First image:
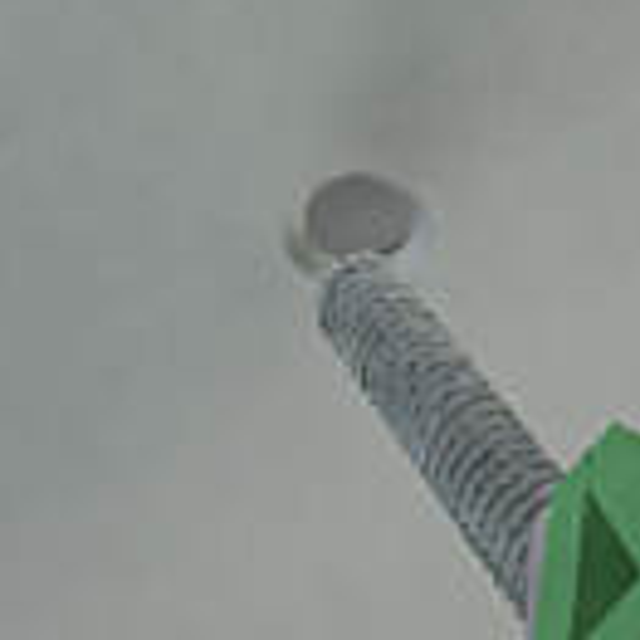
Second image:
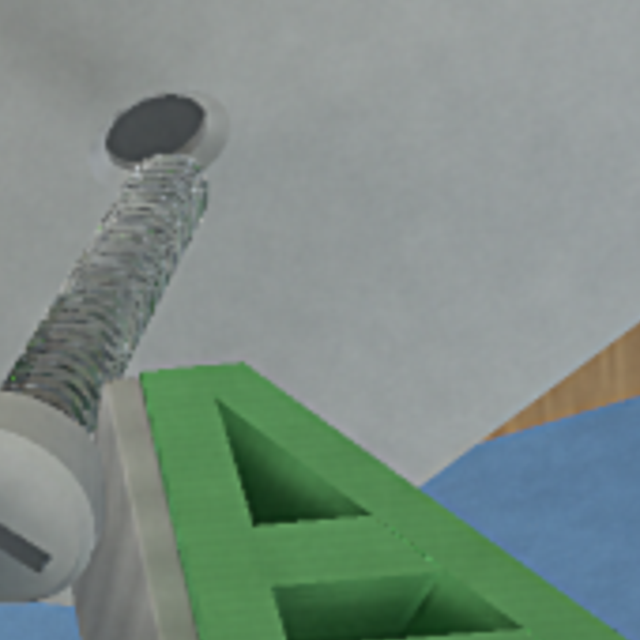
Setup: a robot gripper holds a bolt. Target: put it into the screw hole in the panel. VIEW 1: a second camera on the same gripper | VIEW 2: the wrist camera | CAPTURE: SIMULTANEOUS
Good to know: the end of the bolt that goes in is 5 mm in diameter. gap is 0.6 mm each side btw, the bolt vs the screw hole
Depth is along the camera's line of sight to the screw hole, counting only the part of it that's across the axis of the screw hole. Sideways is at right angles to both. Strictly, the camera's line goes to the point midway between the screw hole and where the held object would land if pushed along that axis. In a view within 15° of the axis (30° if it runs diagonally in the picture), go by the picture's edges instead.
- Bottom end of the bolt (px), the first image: (355, 294)
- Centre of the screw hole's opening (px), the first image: (356, 231)
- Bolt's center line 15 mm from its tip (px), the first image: (478, 458)
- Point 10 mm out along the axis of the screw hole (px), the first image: (325, 377)
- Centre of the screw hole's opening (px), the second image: (158, 144)
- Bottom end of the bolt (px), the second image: (168, 190)
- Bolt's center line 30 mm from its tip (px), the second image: (22, 453)
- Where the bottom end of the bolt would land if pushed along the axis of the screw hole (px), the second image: (154, 138)
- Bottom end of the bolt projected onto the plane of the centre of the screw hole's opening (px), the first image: (367, 232)
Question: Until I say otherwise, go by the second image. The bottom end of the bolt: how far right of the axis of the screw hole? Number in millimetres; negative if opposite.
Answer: -0.1
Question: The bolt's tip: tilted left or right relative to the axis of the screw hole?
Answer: Right
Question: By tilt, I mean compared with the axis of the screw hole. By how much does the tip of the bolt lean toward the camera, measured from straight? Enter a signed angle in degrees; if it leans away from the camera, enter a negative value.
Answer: -29°
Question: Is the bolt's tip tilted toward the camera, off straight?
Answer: No.
